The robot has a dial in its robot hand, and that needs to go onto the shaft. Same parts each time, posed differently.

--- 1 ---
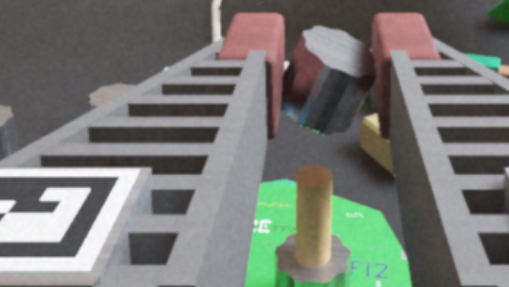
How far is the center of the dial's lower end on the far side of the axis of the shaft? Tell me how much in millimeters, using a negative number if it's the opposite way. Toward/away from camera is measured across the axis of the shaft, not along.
3

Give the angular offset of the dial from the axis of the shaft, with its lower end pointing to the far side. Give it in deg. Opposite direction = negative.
4

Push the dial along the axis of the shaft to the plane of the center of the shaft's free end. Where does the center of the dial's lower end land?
(312, 167)

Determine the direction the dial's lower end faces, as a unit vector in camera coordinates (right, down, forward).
[-0.39, 0.84, 0.37]

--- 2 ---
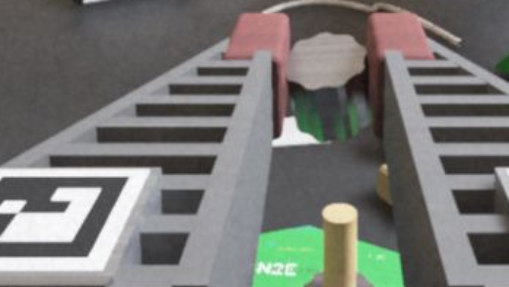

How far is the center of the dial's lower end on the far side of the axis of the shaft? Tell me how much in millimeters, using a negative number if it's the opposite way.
-3

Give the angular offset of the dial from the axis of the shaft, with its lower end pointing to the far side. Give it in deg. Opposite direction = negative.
20

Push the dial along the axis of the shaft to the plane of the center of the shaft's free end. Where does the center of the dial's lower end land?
(333, 222)

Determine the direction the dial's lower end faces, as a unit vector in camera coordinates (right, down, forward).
[0.13, 0.82, 0.56]

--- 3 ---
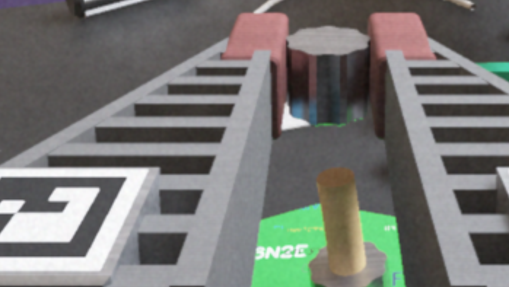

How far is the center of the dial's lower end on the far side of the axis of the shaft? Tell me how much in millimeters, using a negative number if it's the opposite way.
4

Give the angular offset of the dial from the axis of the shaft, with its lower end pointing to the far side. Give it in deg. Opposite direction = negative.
1

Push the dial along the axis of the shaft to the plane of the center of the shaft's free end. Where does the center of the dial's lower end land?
(336, 165)

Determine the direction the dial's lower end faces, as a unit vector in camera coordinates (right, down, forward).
[0.00, 0.97, 0.26]

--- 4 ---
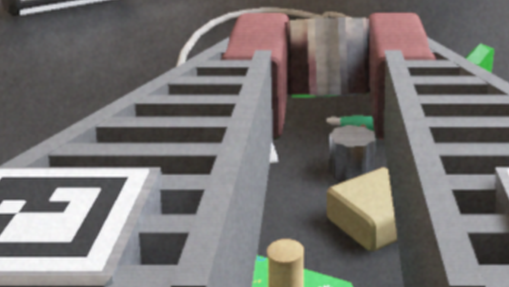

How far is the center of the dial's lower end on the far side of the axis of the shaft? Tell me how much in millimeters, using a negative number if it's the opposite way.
-1

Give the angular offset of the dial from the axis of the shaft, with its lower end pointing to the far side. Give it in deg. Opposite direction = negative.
-21

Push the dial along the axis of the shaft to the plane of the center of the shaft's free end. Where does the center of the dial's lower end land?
(327, 251)

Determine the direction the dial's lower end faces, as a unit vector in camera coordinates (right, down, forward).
[0.03, 0.99, -0.10]

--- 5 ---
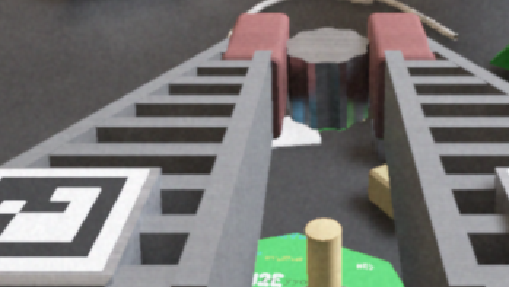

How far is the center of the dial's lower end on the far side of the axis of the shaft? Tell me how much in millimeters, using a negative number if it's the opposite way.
-1

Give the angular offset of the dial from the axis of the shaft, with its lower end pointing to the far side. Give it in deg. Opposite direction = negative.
3

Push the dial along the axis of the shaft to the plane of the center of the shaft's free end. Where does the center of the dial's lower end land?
(329, 232)

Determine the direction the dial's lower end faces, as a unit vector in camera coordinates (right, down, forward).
[0.03, 0.94, 0.34]

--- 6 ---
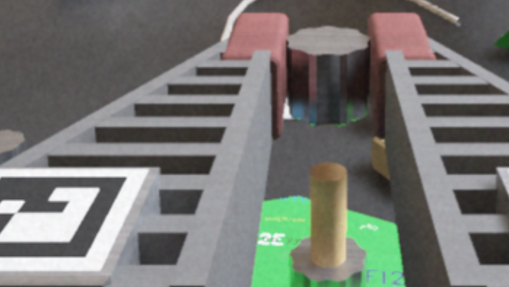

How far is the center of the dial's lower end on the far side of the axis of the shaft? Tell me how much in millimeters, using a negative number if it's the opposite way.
0

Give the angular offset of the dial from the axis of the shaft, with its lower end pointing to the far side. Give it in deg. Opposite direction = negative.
0

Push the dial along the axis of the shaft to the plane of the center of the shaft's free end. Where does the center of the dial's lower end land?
(328, 171)

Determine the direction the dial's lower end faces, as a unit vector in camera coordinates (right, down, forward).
[0.00, 0.97, 0.26]

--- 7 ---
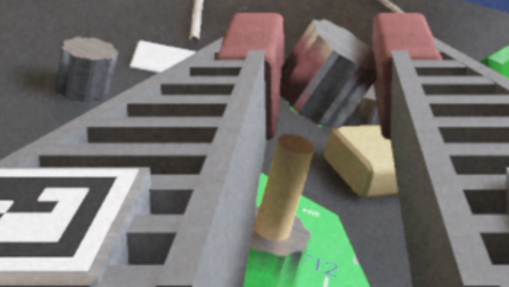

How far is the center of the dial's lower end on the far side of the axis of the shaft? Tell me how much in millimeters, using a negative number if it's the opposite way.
2

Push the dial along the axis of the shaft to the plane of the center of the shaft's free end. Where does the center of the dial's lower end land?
(297, 138)

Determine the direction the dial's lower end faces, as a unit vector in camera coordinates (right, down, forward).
[-0.55, 0.80, 0.23]

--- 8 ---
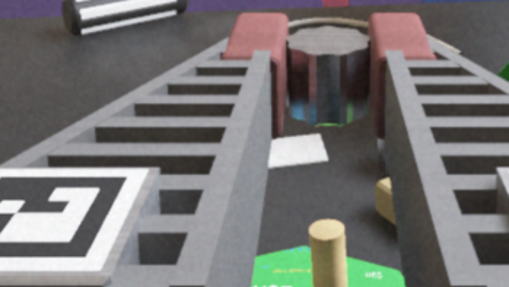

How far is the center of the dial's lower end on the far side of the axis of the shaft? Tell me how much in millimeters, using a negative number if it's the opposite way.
-3

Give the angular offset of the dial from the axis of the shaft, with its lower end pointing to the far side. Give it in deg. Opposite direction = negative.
2

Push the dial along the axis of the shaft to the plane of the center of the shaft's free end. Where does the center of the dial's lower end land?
(335, 236)

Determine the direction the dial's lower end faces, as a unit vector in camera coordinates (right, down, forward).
[0.00, 0.97, 0.26]
